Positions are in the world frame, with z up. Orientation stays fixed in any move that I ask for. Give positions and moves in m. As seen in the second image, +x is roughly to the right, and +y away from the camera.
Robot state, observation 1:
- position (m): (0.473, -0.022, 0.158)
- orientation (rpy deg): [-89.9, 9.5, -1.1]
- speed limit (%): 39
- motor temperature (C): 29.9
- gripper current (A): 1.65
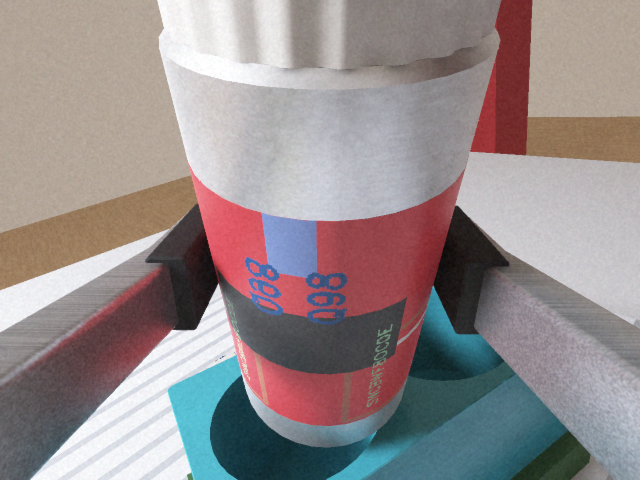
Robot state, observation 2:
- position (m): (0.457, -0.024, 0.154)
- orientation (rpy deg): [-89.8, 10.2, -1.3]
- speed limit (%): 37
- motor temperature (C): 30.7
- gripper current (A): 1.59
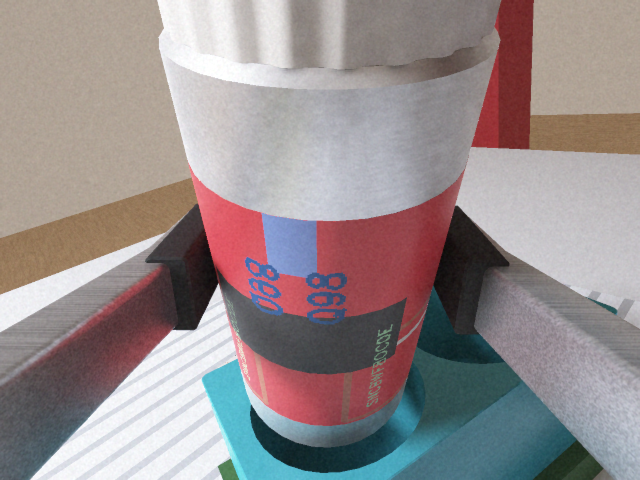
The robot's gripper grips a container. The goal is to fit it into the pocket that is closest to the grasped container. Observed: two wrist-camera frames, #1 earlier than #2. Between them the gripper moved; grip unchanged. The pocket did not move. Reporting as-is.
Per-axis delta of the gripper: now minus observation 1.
(-0.016, -0.002, -0.004)

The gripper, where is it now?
(0.457, -0.024, 0.154)
